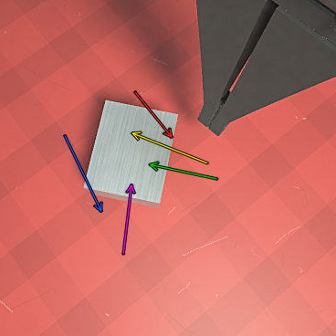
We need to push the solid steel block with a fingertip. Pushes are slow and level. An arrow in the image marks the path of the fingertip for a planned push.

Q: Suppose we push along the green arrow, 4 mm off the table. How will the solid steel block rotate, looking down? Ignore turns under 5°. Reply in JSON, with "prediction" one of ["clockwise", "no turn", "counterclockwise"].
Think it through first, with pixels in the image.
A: The push goes from (216, 178) to (150, 164).
In the image, it goes mostly left.
The center of mass is at (133, 156). Projected to the push's height, it's at (134, 161).
The push's line passes through the center of mass.
Pushing left, through the center of mass, slides it with almost no turn.
Answer: {"prediction": "no turn"}
